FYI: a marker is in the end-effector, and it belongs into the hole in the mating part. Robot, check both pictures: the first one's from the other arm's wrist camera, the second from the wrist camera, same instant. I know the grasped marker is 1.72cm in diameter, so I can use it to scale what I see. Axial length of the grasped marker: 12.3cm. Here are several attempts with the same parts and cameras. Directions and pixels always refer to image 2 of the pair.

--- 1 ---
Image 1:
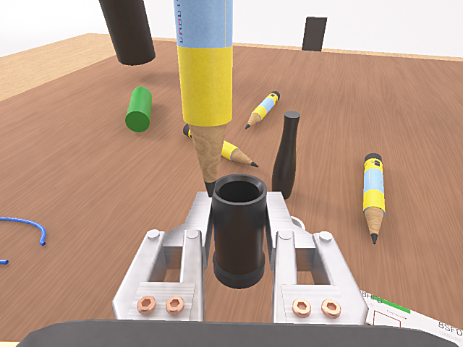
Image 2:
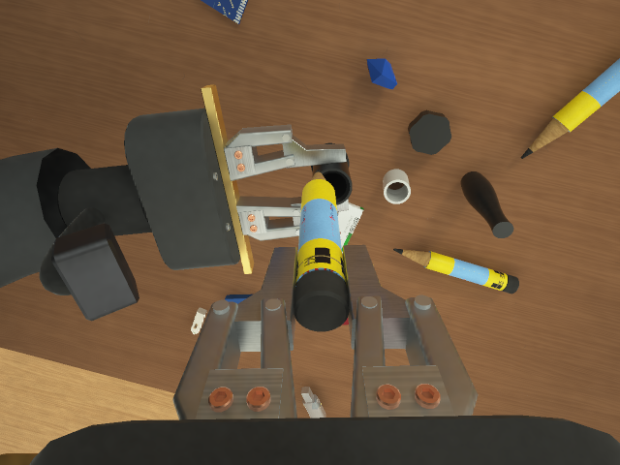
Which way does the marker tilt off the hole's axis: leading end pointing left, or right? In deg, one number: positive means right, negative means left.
0

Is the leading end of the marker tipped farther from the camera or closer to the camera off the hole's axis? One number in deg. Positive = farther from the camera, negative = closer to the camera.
-1

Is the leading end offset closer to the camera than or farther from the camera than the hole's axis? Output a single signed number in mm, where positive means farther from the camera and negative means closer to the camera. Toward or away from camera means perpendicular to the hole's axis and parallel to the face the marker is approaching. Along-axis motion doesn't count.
-12
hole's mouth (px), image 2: (332, 187)
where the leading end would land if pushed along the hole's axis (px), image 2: (318, 170)

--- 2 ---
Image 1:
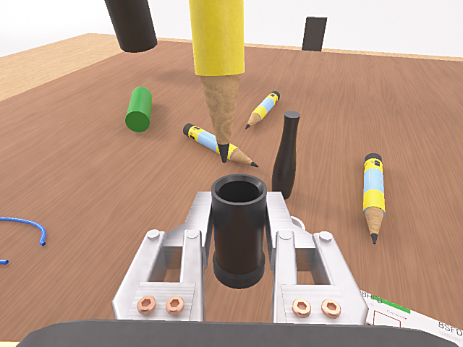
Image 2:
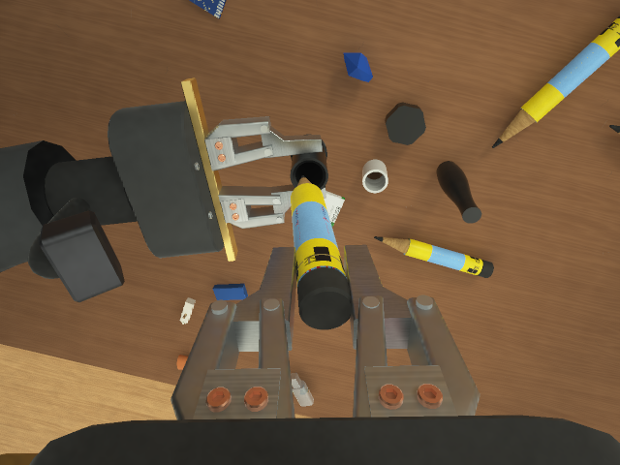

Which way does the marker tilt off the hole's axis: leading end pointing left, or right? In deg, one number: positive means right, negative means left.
-4

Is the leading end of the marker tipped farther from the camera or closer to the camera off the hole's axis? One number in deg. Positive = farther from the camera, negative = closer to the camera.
2

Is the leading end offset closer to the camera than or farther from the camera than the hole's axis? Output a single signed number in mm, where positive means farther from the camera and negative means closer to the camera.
-6
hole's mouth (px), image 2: (309, 176)
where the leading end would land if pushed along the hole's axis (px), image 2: (303, 168)

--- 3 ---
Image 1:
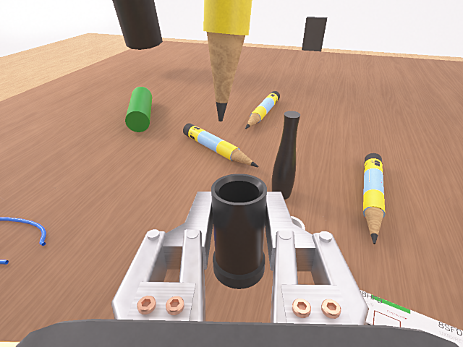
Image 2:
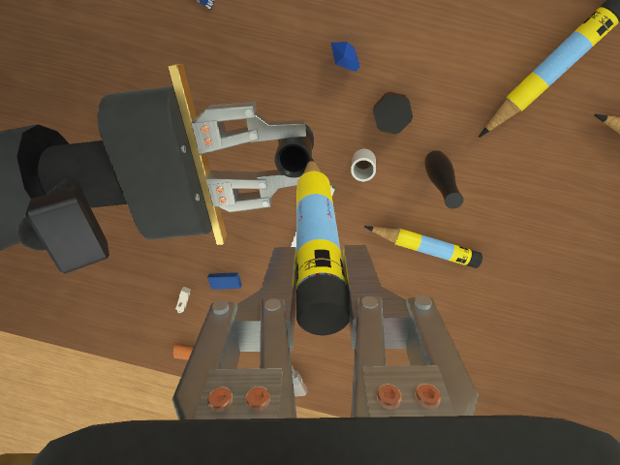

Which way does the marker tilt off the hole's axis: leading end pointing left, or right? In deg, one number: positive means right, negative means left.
-3

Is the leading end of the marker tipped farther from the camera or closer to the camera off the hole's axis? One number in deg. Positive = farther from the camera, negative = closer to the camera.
-5

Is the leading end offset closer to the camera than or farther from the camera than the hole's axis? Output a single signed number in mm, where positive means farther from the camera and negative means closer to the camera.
-11
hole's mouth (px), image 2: (293, 160)
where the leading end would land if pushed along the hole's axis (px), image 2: (311, 146)

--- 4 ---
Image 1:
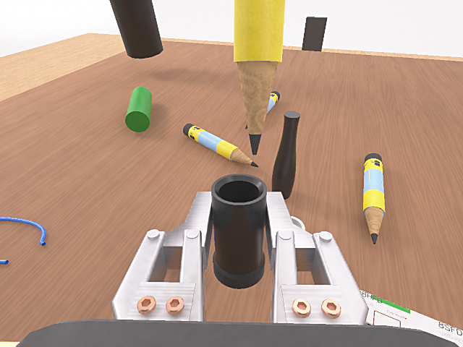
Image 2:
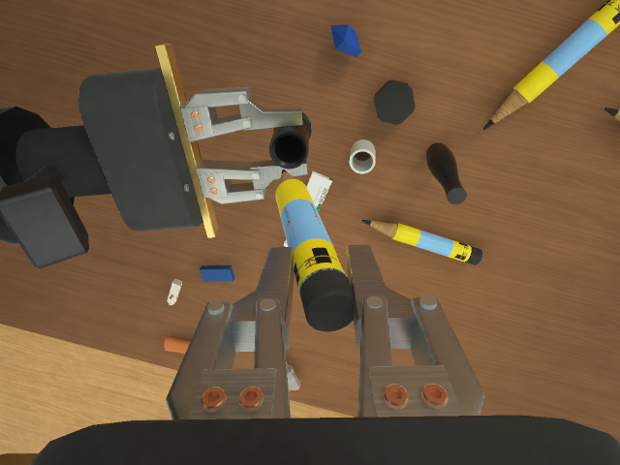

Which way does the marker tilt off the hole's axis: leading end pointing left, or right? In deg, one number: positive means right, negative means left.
-11

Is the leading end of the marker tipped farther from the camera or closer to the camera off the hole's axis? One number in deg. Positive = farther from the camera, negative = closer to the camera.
3

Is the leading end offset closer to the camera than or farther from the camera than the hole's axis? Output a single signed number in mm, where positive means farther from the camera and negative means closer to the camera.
7
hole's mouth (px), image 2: (288, 150)
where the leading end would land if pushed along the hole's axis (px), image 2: (285, 160)

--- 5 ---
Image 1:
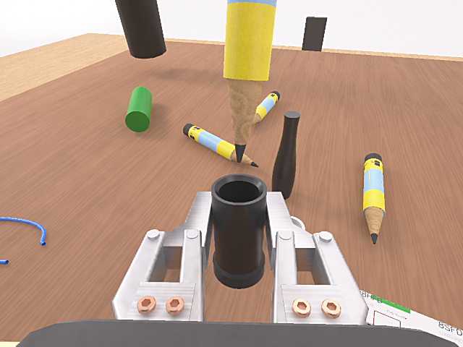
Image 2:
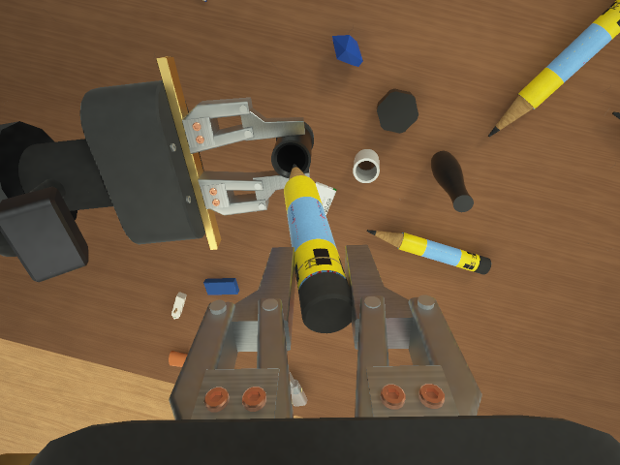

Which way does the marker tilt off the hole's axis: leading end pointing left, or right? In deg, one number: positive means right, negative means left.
-9

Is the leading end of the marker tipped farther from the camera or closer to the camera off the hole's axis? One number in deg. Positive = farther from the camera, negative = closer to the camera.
-2

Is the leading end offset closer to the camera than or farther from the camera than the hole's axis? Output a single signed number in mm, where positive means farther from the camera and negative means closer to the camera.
-1
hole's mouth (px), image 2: (291, 159)
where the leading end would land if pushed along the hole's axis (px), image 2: (295, 159)
